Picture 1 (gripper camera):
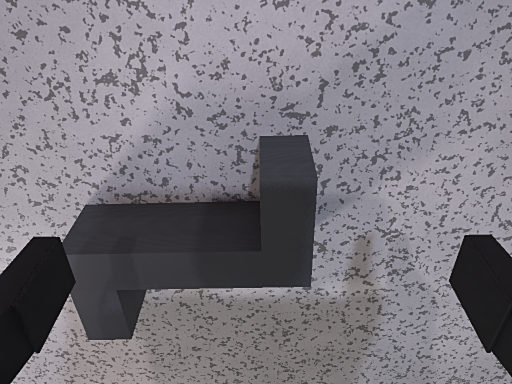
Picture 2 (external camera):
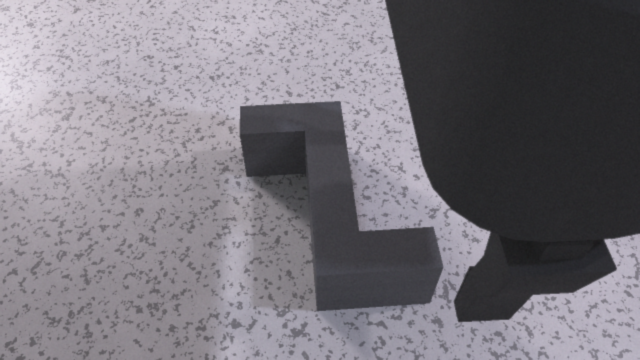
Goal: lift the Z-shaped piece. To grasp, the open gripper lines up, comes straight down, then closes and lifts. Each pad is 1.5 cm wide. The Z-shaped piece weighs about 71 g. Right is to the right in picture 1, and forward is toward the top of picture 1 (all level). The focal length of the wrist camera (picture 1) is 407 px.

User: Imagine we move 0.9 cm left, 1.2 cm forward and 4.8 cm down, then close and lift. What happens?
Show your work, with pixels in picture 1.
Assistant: Open fingertips: (89, 128) and (376, 125)
Their height above the table: 1.5 cm
Way in: clear.
Between the pads: nothing. They close 0.3 cm to the side of it.
Answer: The fingers miss it, and close on air.
